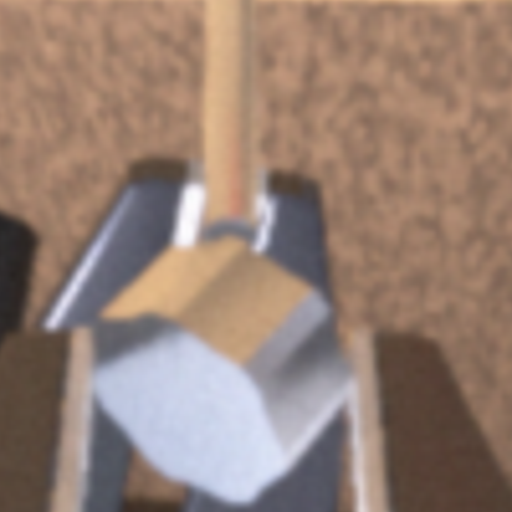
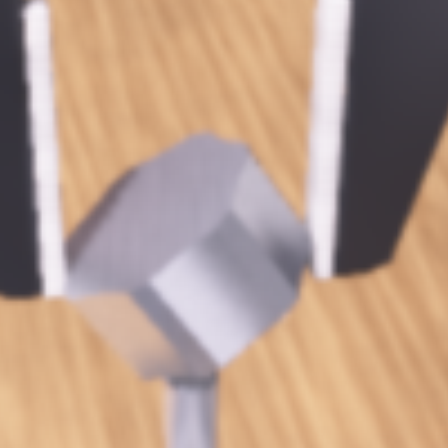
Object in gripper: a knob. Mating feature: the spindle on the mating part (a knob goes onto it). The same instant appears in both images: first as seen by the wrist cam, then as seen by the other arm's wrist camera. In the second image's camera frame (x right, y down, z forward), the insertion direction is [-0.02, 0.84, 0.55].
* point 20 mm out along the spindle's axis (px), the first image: (229, 371)
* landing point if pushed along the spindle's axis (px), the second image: (218, 383)
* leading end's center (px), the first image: (254, 329)
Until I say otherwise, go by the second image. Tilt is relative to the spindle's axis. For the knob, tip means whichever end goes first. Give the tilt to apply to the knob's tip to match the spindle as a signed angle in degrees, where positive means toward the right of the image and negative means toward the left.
-34°
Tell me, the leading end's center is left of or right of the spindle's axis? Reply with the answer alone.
right
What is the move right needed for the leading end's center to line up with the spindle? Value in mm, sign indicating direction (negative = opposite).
-3.1
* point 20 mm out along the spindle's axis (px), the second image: (192, 223)
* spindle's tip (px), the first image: (230, 241)
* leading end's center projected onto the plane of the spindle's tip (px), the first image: (254, 257)
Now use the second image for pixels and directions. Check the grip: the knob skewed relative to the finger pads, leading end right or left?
right
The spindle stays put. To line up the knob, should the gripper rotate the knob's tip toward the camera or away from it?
Rotate the tip 6° toward the camera.
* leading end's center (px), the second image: (219, 298)
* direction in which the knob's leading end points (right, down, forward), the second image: [0.54, 0.65, 0.54]
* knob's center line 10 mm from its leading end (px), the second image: (169, 237)
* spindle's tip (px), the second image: (191, 373)
